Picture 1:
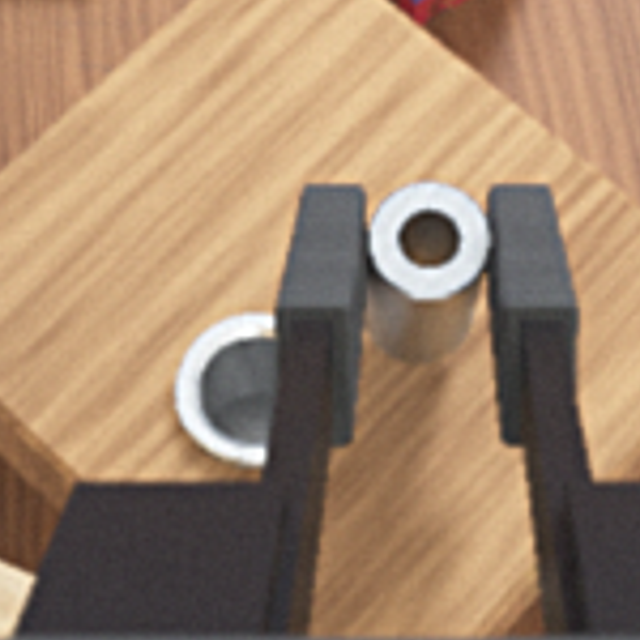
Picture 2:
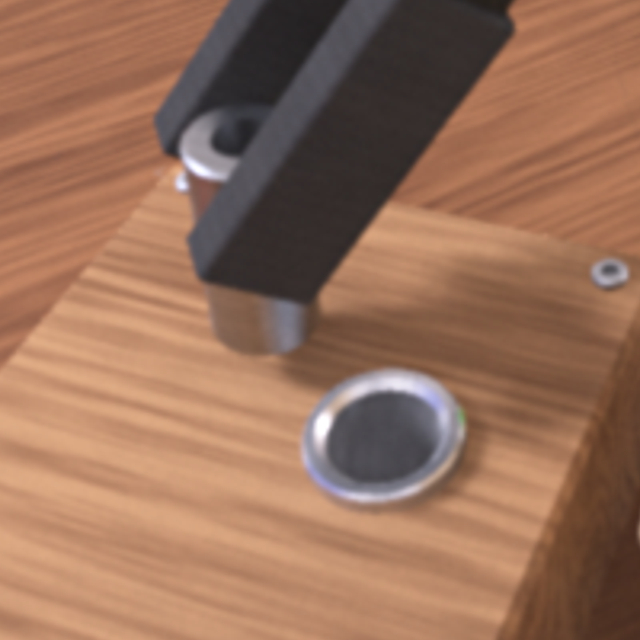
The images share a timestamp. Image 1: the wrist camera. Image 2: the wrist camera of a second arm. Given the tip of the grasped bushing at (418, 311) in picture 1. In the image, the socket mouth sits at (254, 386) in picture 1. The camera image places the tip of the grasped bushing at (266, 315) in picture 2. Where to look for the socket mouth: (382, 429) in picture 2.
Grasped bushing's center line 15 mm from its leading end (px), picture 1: (424, 269)
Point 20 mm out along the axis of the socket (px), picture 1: (250, 321)
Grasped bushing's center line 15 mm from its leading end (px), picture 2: (252, 213)
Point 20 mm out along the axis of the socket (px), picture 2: (355, 294)
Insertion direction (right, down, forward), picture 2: [0.06, 0.78, 0.63]
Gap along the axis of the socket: 0.0034 m
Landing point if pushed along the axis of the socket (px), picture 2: (271, 336)
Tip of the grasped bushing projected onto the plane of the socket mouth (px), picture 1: (416, 322)

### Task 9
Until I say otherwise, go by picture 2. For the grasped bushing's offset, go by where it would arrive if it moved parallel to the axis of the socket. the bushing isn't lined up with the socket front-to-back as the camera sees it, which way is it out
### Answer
back, away from the camera

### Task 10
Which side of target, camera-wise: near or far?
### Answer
Far.

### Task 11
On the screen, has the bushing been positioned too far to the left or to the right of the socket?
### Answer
It has been positioned too far to the left.

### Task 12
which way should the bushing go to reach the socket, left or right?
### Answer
right

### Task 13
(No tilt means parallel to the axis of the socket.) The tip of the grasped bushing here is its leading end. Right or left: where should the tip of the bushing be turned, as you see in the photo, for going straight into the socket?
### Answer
right

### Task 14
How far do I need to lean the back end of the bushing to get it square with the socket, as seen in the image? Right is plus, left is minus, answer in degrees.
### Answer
-5°
